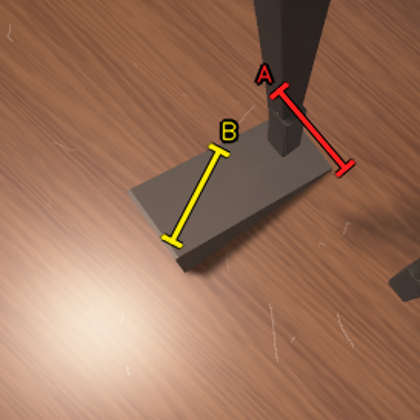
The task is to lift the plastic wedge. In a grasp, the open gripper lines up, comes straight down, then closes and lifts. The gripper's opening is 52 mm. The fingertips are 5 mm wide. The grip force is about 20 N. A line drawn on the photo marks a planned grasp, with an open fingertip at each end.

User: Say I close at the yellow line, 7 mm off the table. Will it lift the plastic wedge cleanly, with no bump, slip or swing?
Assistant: No
